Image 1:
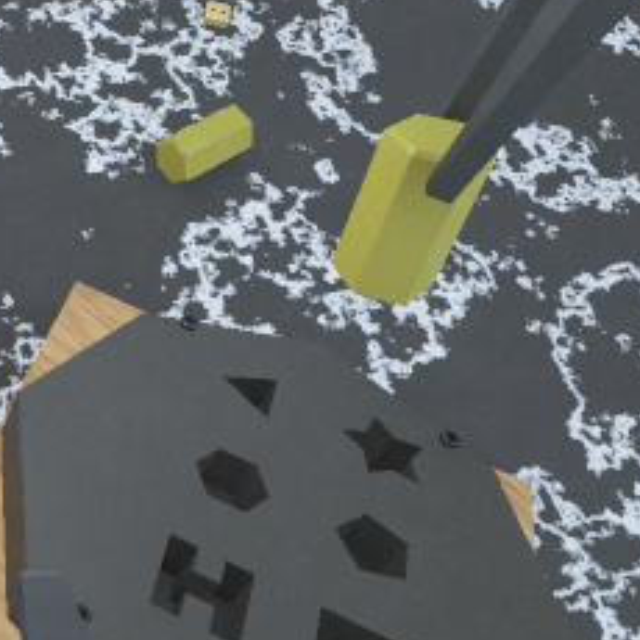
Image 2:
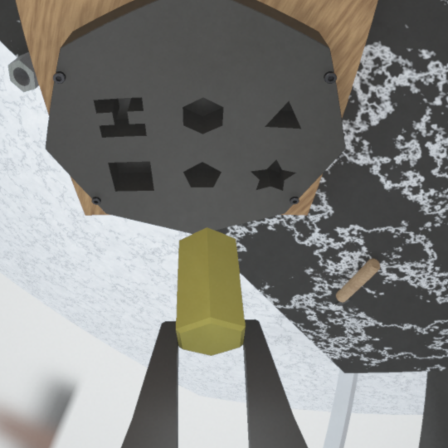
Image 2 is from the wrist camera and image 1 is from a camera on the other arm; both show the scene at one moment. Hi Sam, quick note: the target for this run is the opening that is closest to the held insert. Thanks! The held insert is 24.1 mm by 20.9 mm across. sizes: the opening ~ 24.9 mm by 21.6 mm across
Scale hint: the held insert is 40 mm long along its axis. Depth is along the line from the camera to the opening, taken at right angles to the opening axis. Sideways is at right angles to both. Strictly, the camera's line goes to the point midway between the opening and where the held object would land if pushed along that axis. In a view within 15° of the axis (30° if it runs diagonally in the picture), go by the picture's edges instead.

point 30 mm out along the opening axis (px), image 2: (203, 152)
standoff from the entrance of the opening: 0.0844 m
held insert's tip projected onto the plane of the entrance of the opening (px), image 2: (205, 116)
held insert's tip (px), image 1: (378, 279)
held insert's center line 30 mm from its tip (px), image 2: (209, 314)
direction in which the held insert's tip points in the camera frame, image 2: [-0.04, -0.72, 0.69]
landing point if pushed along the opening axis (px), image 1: (232, 476)
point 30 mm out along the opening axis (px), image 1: (277, 419)
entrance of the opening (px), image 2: (203, 116)
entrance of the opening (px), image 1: (232, 479)
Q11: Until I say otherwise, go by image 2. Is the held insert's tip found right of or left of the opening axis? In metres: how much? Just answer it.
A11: right, 0.0015 m
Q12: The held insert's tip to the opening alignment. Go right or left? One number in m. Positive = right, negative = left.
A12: -0.0015
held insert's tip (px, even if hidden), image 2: (207, 248)
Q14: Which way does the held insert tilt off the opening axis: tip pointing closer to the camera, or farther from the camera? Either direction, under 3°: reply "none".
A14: farther
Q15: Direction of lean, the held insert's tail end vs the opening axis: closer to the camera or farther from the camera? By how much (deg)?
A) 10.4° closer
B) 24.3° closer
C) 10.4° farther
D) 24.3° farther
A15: A
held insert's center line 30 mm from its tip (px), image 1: (425, 174)
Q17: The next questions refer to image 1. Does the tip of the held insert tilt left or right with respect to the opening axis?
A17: right
